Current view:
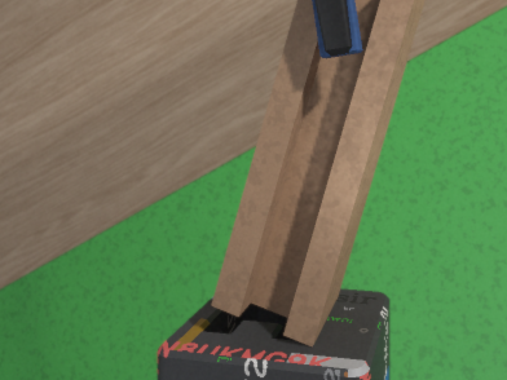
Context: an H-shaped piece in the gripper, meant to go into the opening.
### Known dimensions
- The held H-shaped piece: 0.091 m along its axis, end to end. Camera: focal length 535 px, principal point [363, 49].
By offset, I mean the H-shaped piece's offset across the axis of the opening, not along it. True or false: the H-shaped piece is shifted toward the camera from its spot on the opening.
True
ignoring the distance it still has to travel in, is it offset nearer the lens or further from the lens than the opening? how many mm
nearer the lens, 5 mm
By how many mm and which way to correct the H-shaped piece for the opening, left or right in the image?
2 mm left
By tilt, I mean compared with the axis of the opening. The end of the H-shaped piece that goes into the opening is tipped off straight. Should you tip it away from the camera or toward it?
toward
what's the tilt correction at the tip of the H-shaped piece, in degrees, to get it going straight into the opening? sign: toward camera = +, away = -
+6.9°
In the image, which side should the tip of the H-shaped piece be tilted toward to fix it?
Right
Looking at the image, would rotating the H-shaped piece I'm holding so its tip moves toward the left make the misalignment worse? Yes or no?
Yes
